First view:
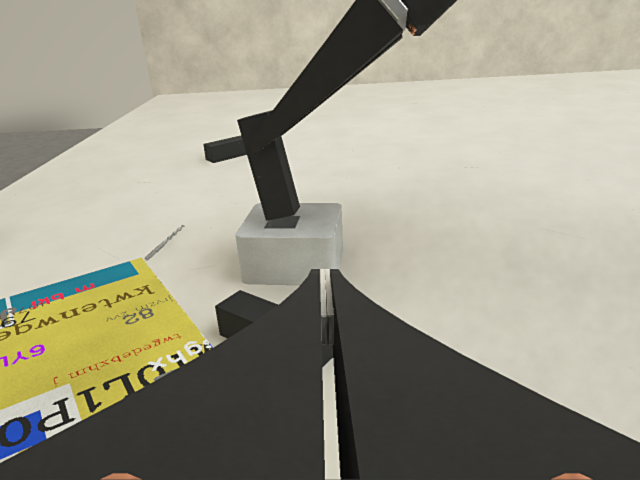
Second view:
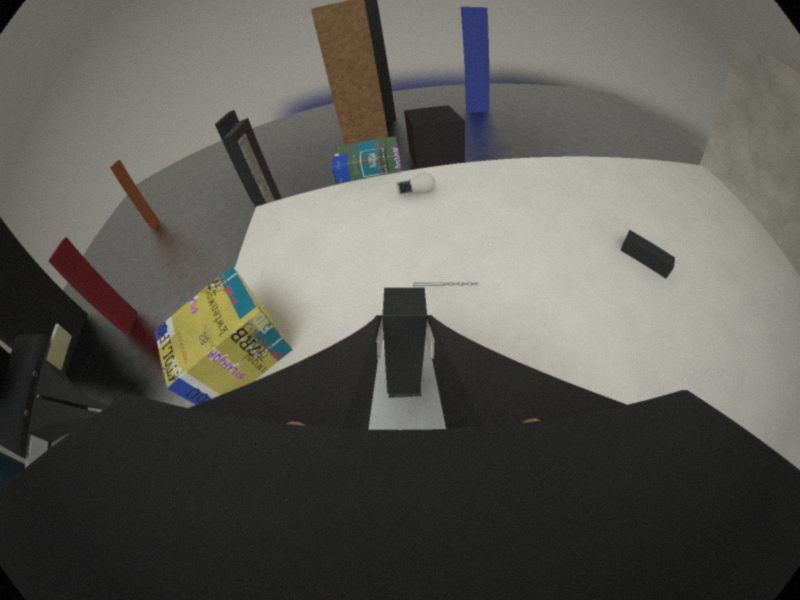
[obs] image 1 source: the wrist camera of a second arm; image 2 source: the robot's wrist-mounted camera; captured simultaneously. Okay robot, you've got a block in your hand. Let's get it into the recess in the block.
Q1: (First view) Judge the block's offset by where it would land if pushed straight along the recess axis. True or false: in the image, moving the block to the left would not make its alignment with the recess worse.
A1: True
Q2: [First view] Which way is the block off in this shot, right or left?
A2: It's off to the right.
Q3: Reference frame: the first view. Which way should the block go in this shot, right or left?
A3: It should go left.
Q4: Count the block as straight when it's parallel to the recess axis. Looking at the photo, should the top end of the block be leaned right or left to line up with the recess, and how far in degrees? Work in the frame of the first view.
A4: Right, 10°
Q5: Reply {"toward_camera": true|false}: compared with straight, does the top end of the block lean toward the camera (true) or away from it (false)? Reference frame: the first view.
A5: {"toward_camera": false}
